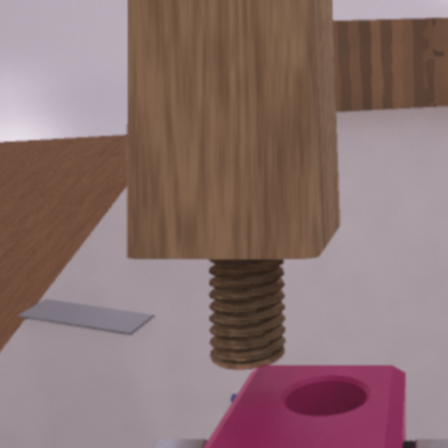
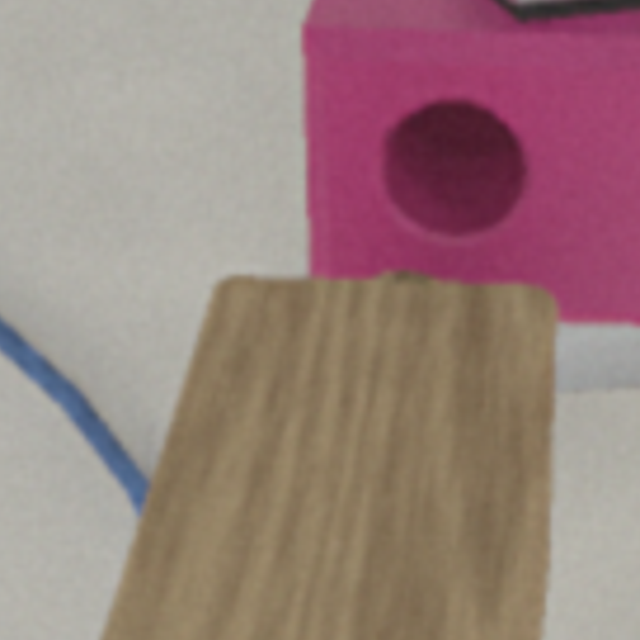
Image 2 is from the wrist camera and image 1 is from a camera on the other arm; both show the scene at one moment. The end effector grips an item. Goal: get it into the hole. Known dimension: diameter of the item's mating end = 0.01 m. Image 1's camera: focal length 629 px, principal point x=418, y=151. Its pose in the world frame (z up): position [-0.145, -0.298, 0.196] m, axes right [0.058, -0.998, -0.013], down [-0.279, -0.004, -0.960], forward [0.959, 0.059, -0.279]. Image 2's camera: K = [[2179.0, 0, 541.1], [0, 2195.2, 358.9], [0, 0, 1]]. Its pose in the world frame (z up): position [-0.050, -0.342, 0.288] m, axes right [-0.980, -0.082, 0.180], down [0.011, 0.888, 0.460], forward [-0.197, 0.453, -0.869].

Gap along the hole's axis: 3.9 mm

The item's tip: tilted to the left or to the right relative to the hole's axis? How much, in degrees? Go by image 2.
0 deg

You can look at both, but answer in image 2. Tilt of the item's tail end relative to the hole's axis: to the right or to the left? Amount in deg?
0 deg

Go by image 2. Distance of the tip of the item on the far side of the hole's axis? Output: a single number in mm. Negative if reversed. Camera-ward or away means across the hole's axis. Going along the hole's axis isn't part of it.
+11.3

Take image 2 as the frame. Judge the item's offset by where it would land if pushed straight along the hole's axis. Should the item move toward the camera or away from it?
toward
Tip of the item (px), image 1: x=248, y=355
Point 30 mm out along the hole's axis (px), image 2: x=419, y=359
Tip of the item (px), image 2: x=406, y=329
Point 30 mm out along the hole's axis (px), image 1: x=324, y=164
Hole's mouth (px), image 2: x=453, y=172
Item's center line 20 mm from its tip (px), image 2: x=379, y=464
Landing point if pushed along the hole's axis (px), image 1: x=249, y=383
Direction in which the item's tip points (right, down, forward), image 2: [0.03, -0.45, 0.89]
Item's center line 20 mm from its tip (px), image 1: x=245, y=208
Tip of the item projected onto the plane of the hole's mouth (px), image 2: x=411, y=306
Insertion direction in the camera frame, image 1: [0.00, 1.00, 0.07]
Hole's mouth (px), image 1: x=326, y=394

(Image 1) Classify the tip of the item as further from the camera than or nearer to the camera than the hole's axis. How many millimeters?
5.4 mm further

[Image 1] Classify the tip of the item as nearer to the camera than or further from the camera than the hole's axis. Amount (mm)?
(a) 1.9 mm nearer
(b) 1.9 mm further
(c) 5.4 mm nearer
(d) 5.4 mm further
d

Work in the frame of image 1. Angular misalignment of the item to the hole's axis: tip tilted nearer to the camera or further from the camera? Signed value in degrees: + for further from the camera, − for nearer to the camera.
0
